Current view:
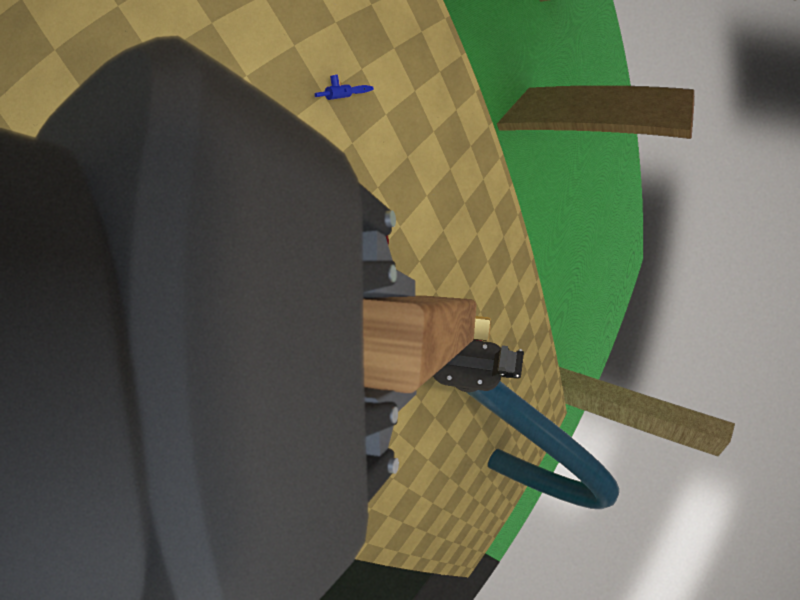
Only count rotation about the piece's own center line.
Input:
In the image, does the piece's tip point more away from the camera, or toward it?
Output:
away
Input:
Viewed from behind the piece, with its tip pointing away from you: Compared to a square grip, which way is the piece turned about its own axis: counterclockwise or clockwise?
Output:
clockwise
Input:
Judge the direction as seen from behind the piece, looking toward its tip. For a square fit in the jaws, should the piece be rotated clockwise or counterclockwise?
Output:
counterclockwise
